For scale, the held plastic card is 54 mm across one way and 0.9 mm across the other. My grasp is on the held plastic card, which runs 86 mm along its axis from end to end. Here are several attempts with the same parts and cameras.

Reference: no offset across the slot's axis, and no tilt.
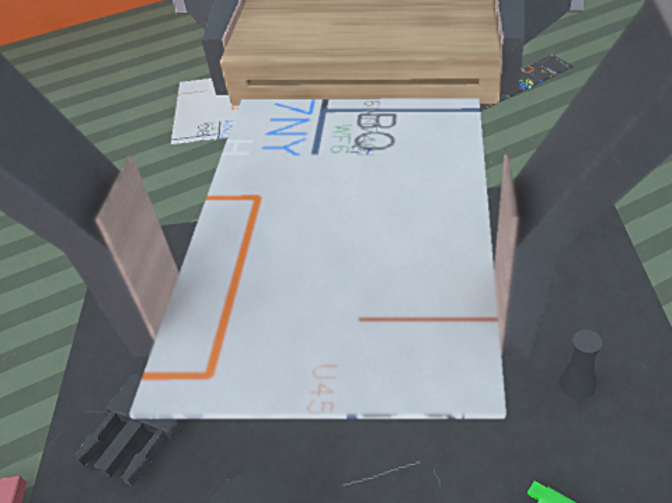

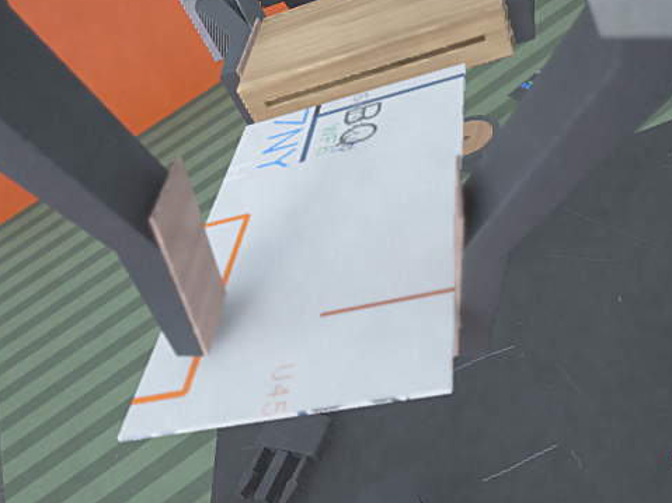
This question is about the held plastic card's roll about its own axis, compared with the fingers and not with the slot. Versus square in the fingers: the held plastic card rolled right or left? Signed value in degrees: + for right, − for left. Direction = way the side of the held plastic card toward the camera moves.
-18
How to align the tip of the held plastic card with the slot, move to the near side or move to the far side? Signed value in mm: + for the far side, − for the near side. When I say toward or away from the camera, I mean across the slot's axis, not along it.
-2.4
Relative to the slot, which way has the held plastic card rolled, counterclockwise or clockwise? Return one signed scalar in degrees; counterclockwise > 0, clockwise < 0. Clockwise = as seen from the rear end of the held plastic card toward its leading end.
1
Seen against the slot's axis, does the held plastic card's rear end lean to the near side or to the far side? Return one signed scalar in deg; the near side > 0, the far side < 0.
-1
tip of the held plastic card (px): (350, 97)
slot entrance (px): (371, 73)
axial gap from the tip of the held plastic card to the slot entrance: 8.0 mm
